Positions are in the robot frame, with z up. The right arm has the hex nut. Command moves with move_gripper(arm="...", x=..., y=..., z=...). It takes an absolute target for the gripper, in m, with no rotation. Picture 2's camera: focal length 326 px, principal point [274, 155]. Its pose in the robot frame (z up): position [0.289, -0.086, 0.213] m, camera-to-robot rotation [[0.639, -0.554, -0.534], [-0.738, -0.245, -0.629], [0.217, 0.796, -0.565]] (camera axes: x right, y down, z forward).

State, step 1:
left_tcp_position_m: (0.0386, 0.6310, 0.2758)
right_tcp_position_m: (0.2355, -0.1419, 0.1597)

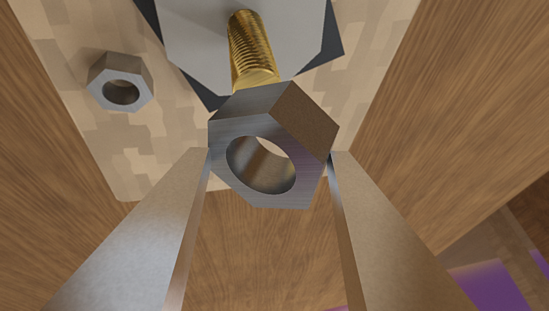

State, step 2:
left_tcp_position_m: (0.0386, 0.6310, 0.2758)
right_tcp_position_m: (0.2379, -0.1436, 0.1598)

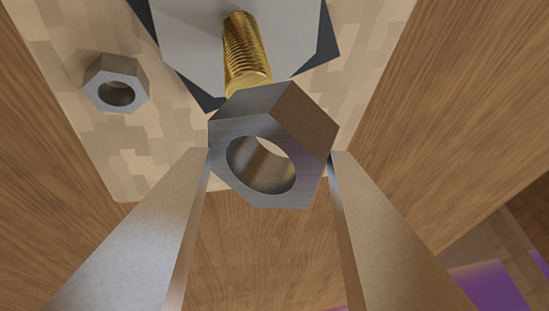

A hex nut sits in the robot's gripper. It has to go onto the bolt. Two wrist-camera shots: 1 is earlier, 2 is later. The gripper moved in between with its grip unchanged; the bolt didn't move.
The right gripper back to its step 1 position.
move_gripper(arm="right", x=0.2355, y=-0.1419, z=0.1597)

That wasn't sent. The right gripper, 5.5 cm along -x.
move_gripper(arm="right", x=0.1829, y=-0.1436, z=0.1598)
